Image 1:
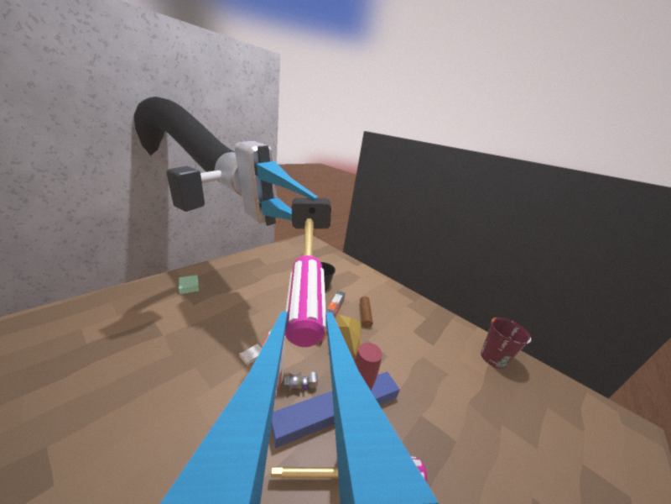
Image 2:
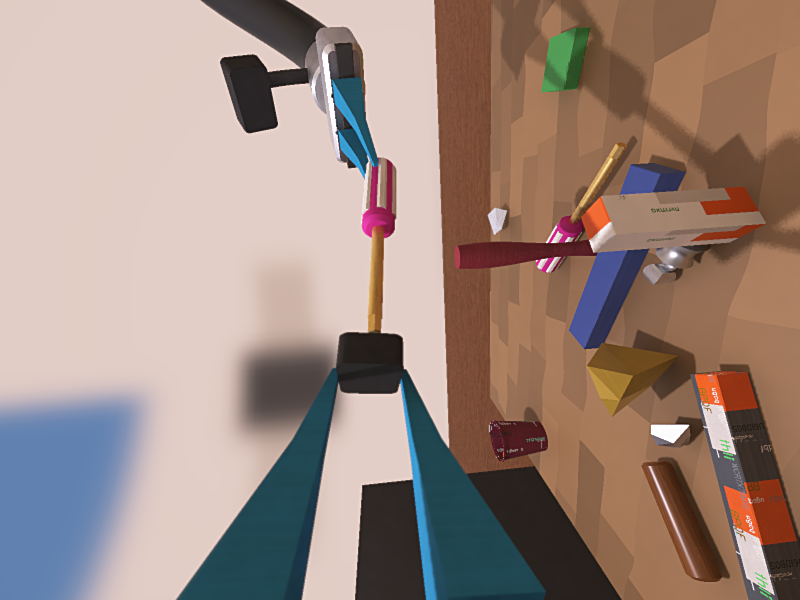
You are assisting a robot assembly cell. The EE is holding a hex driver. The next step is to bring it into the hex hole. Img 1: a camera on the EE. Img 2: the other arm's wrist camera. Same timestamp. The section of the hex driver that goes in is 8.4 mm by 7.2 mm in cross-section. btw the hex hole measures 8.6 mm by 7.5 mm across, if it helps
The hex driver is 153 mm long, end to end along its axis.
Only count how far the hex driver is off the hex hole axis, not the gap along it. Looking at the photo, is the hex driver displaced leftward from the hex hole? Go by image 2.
No

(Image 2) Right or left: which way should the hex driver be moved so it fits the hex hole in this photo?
left

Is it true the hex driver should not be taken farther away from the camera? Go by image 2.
No

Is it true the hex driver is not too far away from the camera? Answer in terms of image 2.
Yes

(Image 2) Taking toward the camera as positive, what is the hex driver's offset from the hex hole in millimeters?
3.2 mm
